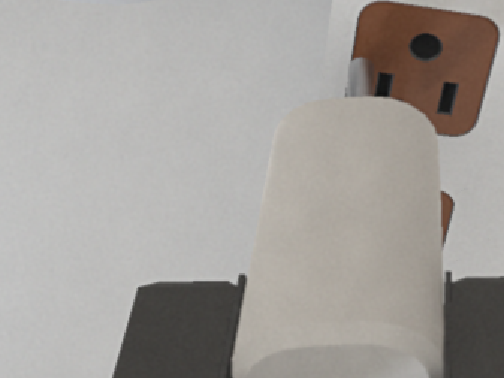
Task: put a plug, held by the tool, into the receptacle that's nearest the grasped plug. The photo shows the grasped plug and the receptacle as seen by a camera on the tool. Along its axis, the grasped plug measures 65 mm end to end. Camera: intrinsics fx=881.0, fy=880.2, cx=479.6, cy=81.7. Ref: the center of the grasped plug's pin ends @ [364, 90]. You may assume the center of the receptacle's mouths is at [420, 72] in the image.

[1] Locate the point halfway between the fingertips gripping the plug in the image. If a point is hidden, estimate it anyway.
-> [352, 305]
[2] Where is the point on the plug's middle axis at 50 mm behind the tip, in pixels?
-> [349, 311]
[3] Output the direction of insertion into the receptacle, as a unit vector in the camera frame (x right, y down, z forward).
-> [-0.06, -0.57, 0.82]
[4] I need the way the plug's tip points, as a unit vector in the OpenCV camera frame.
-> [-0.06, -0.64, 0.77]
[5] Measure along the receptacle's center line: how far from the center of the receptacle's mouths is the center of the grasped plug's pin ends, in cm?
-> 0.4 cm
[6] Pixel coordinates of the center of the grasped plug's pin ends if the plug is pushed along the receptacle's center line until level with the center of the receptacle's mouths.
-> [365, 79]
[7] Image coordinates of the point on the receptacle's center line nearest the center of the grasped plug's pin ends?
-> [420, 84]
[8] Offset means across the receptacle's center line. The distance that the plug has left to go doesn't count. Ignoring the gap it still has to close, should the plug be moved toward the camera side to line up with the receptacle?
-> Yes
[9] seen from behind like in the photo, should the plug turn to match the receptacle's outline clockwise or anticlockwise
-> clockwise
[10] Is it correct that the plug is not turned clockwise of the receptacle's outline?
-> Yes
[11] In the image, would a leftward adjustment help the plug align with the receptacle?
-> No
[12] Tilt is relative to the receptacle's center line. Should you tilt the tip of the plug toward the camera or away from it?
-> away
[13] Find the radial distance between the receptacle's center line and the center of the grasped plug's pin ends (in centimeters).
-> 1.1 cm
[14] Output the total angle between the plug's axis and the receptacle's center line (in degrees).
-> 4°
